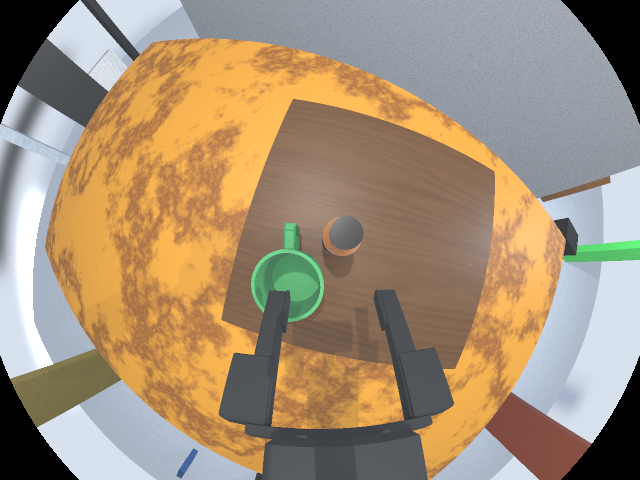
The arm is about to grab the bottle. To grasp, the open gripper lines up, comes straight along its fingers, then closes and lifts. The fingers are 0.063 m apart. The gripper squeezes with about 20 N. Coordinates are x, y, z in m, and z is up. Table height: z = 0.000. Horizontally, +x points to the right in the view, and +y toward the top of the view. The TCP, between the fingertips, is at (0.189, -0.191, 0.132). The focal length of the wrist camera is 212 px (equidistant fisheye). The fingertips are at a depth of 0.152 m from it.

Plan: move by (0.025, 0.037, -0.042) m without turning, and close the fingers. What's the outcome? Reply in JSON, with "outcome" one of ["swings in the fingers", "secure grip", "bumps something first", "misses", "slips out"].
{"outcome": "slips out"}
